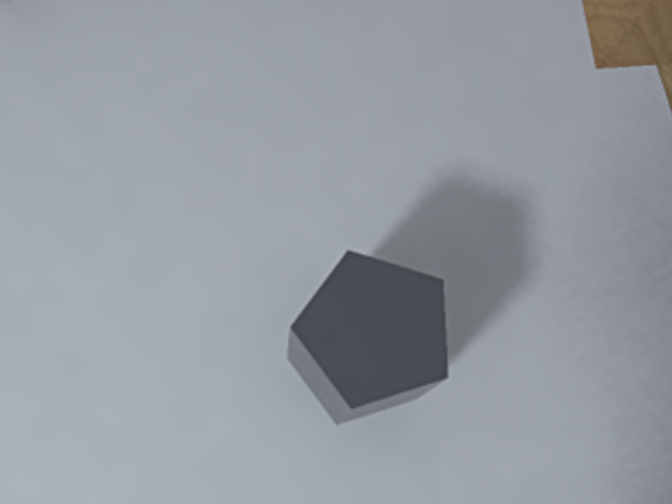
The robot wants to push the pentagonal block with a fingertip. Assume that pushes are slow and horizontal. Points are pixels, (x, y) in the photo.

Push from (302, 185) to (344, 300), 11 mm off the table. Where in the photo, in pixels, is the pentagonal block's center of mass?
(365, 344)

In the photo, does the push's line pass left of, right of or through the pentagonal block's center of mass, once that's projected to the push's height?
Through it

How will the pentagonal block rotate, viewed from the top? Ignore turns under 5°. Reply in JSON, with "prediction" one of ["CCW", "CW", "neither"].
{"prediction": "neither"}
